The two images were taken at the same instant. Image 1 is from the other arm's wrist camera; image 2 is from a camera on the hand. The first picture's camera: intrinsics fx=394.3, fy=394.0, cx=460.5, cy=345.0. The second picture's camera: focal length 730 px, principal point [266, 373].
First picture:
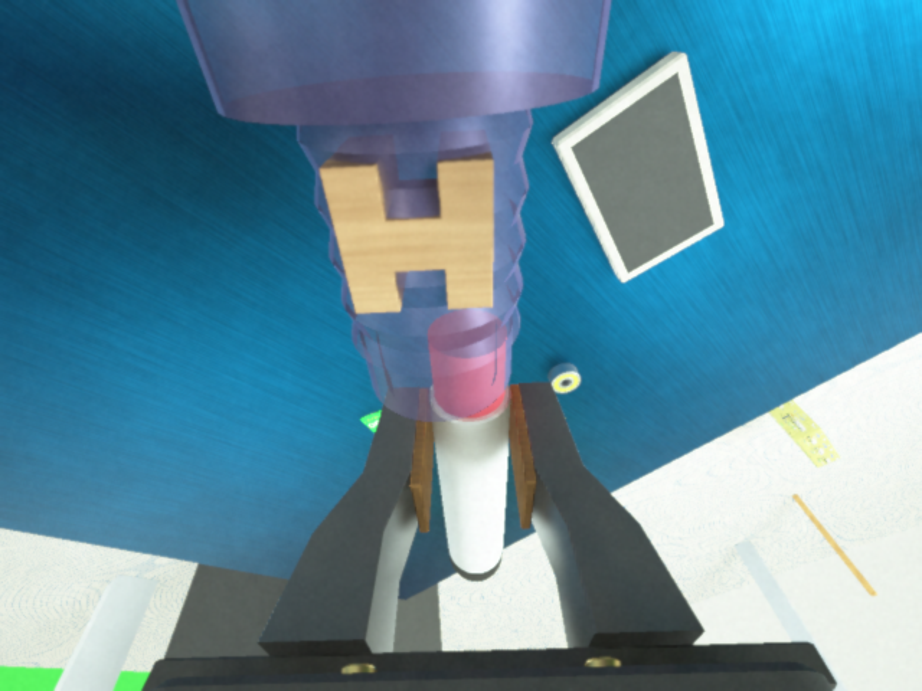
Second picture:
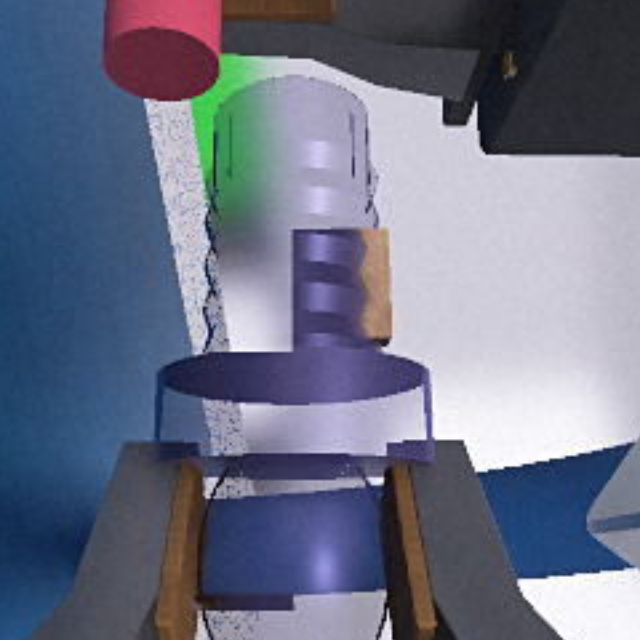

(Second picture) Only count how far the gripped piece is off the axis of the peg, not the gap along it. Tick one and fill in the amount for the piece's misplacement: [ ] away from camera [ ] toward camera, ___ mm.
Away from camera, 3.2 mm
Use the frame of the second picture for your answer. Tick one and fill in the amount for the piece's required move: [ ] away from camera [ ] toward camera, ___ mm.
Toward camera, 3.2 mm
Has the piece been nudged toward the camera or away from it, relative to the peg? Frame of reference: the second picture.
Away from it
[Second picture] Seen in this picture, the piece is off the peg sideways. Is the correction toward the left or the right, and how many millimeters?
Toward the left, 22.0 mm
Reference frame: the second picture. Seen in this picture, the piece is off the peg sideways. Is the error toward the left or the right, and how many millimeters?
Toward the right, 22.0 mm
